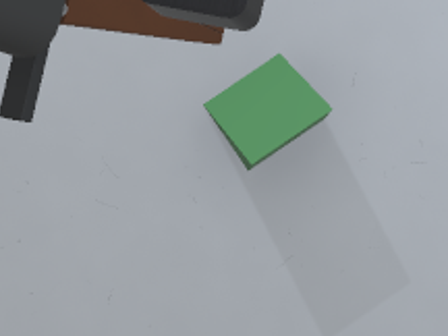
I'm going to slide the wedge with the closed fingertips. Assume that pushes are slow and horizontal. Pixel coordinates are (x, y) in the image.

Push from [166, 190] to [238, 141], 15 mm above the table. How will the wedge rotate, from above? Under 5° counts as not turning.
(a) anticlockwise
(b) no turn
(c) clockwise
b
